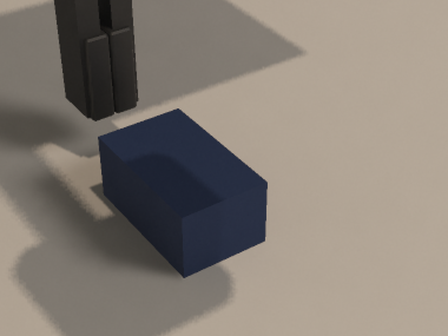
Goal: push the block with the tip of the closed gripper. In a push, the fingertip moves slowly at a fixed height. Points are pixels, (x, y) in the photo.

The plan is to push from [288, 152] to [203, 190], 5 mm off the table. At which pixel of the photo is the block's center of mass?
[181, 188]

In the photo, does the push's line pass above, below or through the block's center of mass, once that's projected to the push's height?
Through it

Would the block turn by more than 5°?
No
